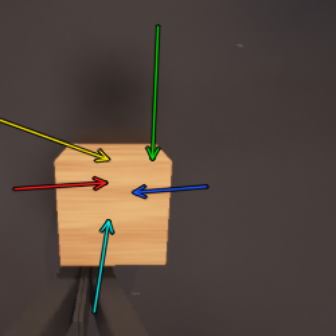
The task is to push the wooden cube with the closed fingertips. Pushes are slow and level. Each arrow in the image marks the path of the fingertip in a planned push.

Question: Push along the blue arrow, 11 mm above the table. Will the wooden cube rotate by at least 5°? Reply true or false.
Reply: false
